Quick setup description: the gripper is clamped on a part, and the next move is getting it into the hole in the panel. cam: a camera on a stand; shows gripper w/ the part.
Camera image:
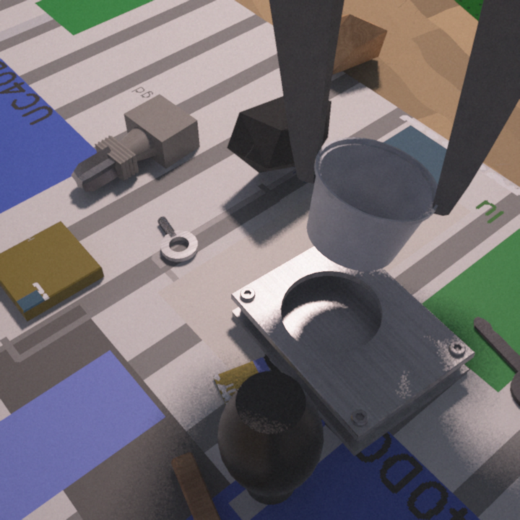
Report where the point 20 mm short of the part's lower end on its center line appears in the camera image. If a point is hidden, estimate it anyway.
(367, 202)
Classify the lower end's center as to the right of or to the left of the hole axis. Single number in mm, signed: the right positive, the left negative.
5.0
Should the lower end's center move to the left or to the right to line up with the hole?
Left
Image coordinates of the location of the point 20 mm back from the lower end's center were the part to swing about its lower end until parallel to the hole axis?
(355, 204)
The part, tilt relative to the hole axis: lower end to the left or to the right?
Left
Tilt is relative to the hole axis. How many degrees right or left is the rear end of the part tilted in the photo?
13° right.
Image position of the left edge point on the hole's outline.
(281, 303)
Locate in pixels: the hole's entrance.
(331, 310)
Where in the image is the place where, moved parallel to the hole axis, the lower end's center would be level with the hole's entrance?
(346, 279)
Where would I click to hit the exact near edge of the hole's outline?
(326, 352)
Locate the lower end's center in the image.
(351, 237)
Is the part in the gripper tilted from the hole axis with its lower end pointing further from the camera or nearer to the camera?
Nearer
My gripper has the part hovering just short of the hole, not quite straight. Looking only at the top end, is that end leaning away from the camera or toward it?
Away from the camera.
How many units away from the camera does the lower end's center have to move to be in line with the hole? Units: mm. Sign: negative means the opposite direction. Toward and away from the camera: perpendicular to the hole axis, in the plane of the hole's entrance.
-18.5
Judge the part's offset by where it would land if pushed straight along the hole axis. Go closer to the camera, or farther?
Closer.
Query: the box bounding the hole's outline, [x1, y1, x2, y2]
[280, 270, 382, 353]
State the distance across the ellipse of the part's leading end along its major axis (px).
94
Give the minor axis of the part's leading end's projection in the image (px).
59
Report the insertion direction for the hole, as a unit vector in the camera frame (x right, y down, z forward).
[0.02, 0.64, 0.76]
